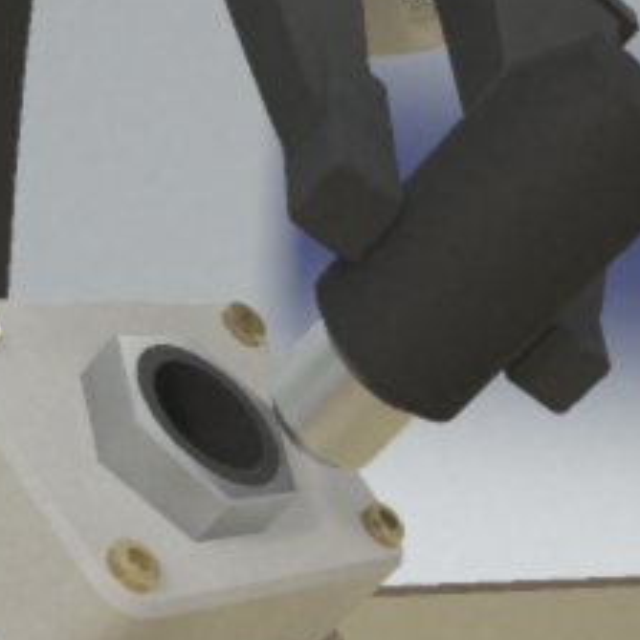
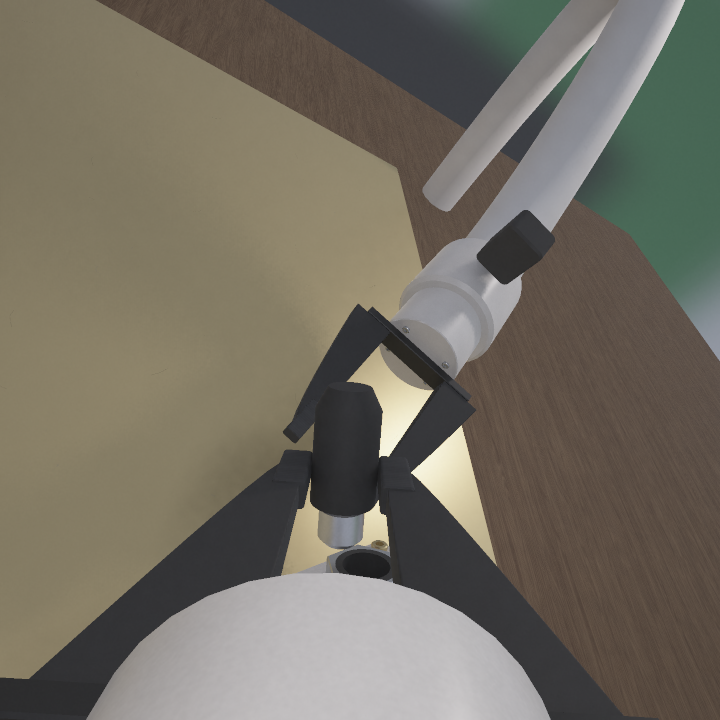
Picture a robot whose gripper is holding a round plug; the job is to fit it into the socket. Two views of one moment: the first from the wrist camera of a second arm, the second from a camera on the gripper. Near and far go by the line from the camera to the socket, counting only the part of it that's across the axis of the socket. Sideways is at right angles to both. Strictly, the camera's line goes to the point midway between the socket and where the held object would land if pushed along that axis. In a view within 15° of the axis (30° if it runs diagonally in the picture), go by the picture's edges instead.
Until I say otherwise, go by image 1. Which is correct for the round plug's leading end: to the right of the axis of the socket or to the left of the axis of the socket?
right

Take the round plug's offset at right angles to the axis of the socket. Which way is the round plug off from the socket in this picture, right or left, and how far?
Right, 9.3 mm

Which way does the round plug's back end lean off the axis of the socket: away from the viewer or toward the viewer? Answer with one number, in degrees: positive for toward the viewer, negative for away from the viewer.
-1
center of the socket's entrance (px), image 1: (209, 415)
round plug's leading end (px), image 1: (308, 430)
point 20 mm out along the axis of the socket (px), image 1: (319, 291)
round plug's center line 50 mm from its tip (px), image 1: (627, 96)
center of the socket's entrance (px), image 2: (366, 565)
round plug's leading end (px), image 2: (339, 541)
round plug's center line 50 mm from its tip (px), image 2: (350, 391)
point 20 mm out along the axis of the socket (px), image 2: (371, 507)
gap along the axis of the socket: 6.5 mm
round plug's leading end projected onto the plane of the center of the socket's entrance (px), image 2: (338, 559)
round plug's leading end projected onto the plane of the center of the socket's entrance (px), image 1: (273, 467)
